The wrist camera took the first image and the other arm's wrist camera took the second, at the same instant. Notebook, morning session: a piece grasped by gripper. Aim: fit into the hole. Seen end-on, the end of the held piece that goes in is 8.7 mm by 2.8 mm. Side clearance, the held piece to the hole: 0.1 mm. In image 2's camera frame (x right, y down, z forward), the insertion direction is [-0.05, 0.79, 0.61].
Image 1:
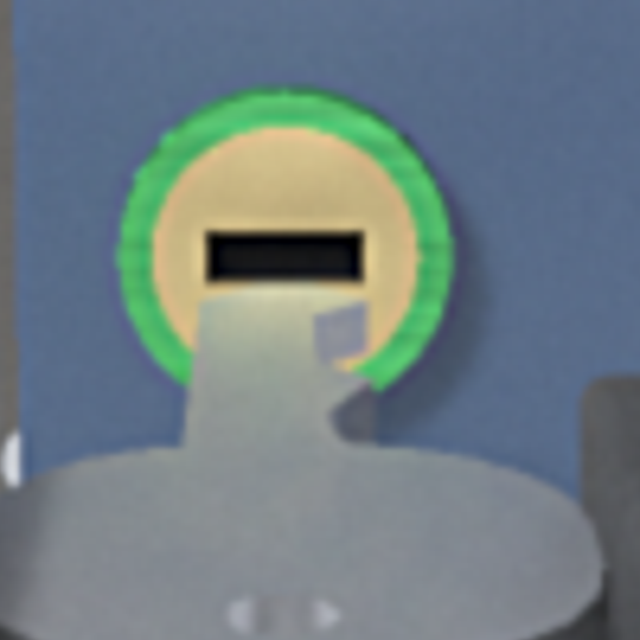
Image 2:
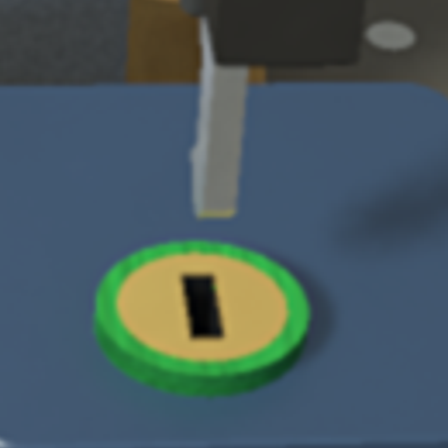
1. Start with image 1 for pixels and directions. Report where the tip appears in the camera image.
(286, 310)

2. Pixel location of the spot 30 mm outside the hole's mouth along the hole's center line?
(284, 425)

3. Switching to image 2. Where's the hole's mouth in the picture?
(202, 306)

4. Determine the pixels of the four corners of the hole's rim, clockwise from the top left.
(180, 274), (214, 274), (225, 338), (190, 339)

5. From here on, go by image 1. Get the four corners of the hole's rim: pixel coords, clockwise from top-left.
(204, 231), (365, 231), (365, 284), (204, 284)

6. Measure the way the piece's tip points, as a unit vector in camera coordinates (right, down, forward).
[0.01, -0.12, 0.99]

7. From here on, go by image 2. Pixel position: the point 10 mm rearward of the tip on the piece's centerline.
(218, 111)

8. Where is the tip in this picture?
(211, 208)

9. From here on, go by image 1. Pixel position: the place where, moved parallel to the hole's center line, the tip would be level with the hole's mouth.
(286, 259)

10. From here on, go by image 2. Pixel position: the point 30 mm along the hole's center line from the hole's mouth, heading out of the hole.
(225, 14)

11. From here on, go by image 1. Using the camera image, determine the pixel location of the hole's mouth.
(285, 257)

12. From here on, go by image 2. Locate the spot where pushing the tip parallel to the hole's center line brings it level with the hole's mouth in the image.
(203, 305)

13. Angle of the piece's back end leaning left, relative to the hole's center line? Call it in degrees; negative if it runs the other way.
-0.1

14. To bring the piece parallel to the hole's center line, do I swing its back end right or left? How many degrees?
left, 0.1 degrees

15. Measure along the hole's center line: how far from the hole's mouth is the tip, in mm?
11 mm

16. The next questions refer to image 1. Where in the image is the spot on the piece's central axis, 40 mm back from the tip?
(281, 594)

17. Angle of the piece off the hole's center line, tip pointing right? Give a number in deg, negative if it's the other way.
0.3
